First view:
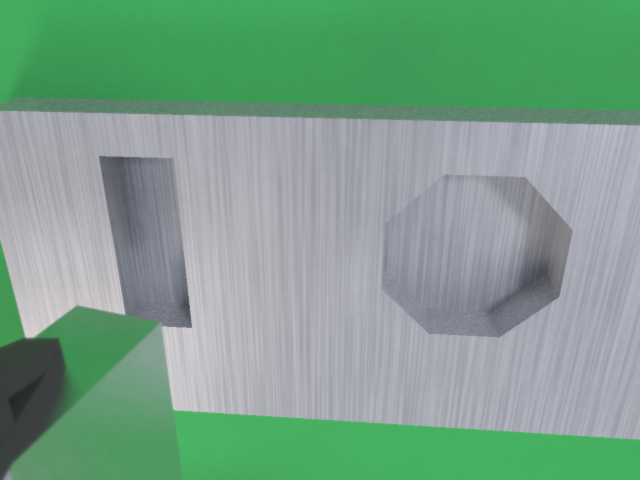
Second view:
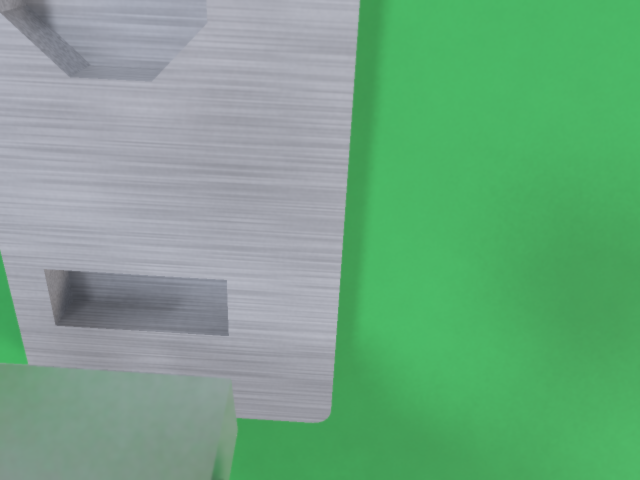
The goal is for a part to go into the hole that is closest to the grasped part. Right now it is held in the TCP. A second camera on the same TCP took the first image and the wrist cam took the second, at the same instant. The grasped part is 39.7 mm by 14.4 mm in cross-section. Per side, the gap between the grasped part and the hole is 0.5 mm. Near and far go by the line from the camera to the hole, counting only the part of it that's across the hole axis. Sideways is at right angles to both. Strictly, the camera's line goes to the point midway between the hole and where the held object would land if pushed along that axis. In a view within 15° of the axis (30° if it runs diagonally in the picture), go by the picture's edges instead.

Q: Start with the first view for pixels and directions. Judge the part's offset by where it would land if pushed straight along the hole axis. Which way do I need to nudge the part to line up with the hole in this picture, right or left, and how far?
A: Left, 15.0 mm
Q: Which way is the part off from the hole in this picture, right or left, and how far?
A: Right, 15.0 mm
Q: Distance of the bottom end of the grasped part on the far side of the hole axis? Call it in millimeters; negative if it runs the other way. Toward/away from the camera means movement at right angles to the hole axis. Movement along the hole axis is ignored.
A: 1.4
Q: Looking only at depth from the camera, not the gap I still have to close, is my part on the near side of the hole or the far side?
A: It's on the far side.
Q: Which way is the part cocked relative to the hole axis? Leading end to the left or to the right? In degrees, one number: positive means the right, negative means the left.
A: 11.7
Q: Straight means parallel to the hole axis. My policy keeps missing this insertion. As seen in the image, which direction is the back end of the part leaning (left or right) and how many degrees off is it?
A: Left, 11.7 degrees
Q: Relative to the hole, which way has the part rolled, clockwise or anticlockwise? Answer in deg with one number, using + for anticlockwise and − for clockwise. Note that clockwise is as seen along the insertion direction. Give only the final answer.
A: 0.4
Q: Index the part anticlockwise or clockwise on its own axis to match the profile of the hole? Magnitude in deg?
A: 0.4° clockwise
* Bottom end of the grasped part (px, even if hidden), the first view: [138, 417]
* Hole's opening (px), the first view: [148, 247]
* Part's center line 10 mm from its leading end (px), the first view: [98, 462]
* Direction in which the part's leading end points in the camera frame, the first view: [0.32, -0.40, 0.86]
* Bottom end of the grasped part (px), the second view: [109, 394]
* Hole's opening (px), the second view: [138, 303]
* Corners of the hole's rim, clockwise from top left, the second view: [43, 269], [226, 279], [228, 336], [55, 325]
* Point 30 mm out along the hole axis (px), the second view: [87, 396]
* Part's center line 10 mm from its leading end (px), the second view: [87, 454]
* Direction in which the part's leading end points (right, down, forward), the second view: [0.06, -0.67, 0.74]
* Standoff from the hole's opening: 41.0 mm
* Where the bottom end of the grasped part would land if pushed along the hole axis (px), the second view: [176, 261]
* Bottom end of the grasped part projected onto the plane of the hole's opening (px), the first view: [205, 287]
